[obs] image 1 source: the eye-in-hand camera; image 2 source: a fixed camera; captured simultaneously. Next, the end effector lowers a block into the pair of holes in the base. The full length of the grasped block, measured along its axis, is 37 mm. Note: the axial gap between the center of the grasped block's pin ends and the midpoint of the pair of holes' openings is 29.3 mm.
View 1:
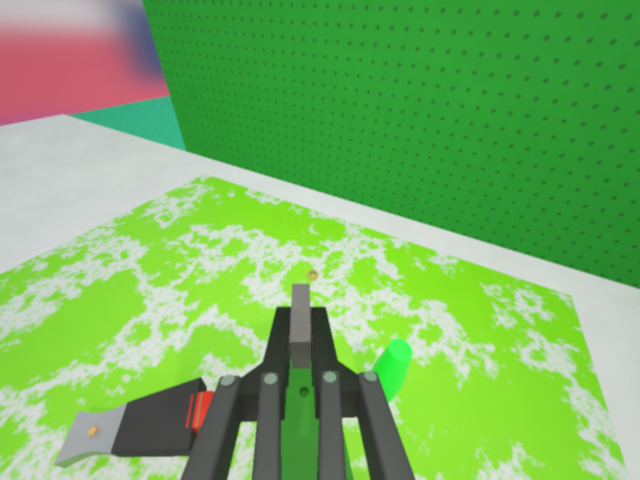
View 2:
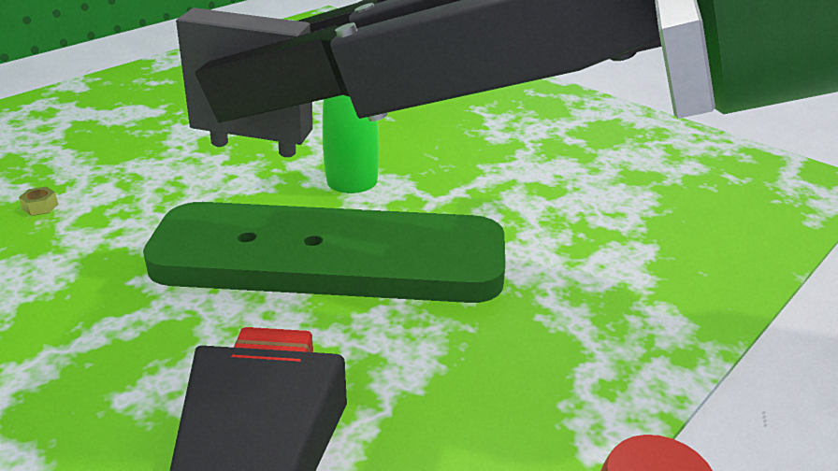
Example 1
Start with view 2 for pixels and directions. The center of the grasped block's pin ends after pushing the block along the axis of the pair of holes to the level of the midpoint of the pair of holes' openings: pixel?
(263, 236)

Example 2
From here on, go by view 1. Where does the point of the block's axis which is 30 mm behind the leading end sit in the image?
(300, 317)

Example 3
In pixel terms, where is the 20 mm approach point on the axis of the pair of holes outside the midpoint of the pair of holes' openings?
(302, 360)

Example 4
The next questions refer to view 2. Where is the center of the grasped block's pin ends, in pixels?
(253, 149)

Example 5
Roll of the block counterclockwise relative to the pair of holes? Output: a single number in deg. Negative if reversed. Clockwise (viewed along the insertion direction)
-8

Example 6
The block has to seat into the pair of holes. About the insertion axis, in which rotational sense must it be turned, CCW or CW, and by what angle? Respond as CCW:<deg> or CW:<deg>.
CCW:8

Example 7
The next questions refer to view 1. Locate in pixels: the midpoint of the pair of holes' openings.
(302, 374)

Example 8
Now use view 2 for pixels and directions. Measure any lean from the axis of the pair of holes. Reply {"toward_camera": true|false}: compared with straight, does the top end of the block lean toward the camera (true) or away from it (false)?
{"toward_camera": true}

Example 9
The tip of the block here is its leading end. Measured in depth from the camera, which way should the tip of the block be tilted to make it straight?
Toward the camera

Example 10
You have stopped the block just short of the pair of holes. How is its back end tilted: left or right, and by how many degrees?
Right, 2°

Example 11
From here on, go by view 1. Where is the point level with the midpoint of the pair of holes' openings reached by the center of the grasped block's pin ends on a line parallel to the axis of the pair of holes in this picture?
(301, 366)

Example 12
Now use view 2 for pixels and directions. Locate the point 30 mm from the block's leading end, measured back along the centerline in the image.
(245, 46)

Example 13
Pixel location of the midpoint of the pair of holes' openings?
(279, 238)

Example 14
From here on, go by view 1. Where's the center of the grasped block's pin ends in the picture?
(301, 344)

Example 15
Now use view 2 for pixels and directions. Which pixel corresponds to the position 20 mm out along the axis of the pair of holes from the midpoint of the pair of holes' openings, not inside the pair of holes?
(274, 180)

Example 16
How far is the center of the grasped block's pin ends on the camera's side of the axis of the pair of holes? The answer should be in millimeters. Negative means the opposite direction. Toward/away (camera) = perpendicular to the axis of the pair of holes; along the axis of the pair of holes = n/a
-2.0

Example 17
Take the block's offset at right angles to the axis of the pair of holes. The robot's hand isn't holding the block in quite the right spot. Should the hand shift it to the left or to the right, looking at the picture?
It should shift it to the right.

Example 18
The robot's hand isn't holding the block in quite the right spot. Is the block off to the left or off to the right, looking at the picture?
It's off to the left.
